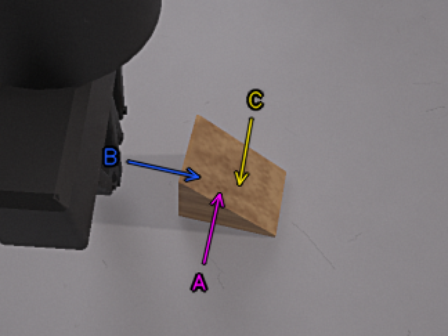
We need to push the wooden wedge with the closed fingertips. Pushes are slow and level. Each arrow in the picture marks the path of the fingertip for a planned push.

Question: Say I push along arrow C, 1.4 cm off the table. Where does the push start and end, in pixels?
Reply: From [251, 118] to [239, 184]

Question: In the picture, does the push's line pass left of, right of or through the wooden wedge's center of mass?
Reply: Right of it

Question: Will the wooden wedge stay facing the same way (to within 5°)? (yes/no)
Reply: no
